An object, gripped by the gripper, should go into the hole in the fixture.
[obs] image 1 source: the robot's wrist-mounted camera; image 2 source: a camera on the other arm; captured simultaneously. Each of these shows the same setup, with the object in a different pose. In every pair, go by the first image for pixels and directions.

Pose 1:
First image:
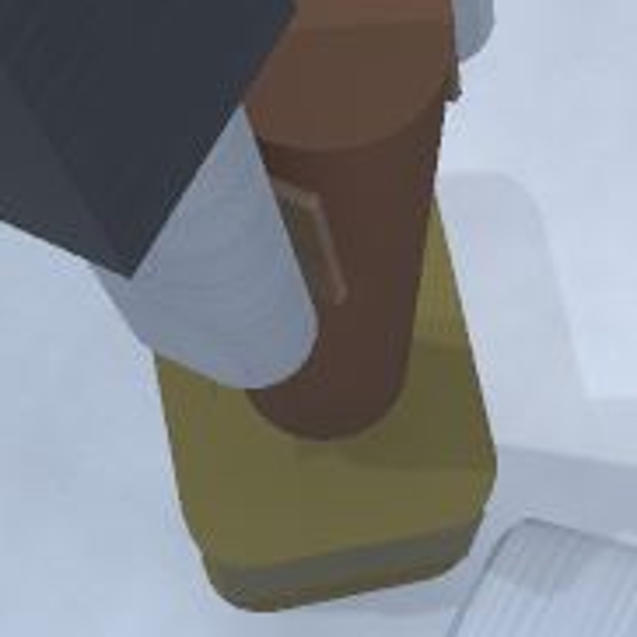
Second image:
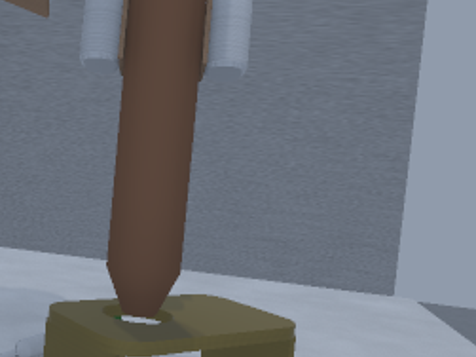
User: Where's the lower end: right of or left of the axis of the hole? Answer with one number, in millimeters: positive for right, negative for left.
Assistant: 5
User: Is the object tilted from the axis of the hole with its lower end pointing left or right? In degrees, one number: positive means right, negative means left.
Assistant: 0
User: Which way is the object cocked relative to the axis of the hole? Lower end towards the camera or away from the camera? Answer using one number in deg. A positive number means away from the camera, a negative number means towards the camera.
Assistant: 0
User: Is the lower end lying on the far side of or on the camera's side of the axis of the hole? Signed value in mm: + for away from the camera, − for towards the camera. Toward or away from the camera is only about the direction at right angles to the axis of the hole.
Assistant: -2

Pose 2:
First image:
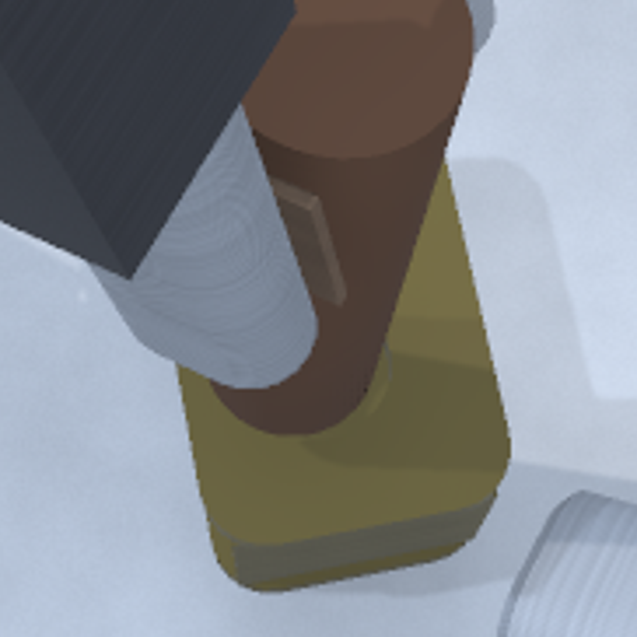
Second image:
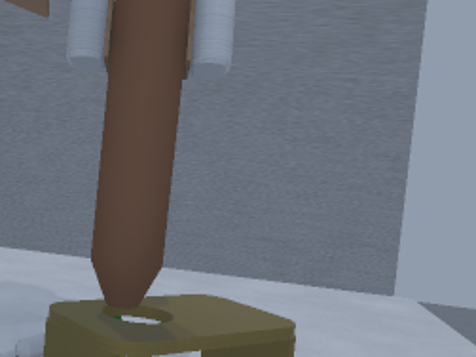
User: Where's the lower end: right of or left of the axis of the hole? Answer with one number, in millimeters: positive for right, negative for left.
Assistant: -4
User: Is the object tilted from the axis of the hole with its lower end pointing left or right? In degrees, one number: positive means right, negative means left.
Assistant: -2
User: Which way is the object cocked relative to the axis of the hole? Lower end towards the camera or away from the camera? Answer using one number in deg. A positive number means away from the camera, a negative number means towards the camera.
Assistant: 0
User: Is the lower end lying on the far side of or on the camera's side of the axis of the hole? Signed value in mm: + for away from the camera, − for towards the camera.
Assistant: -5

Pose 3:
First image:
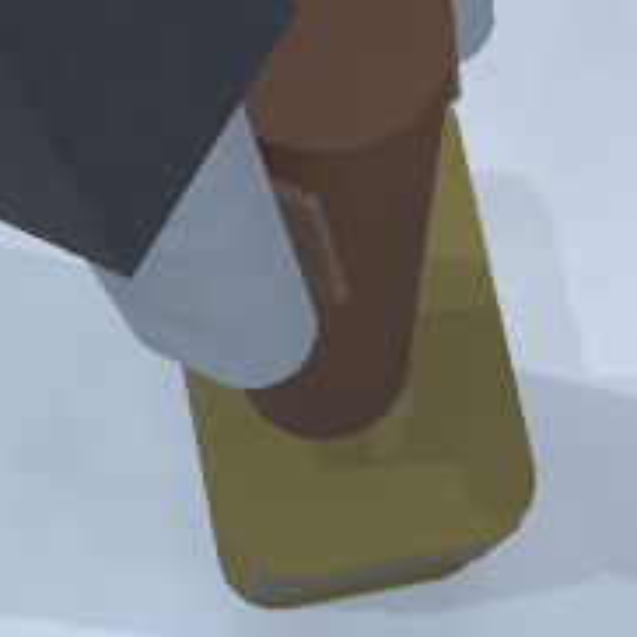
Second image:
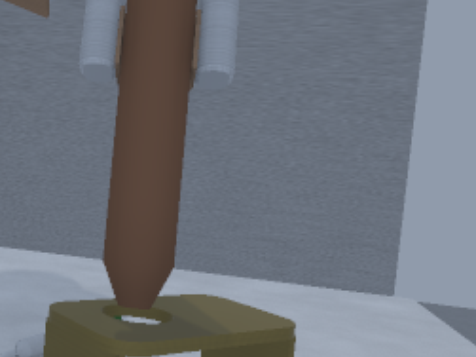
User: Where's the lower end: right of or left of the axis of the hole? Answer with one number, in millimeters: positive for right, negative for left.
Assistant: -2
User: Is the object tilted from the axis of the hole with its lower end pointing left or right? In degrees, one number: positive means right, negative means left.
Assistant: 6
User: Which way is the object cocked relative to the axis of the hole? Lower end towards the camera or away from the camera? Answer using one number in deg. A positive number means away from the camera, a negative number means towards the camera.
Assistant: -1
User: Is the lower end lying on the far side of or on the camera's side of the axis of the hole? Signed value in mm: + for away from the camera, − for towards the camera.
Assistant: -1
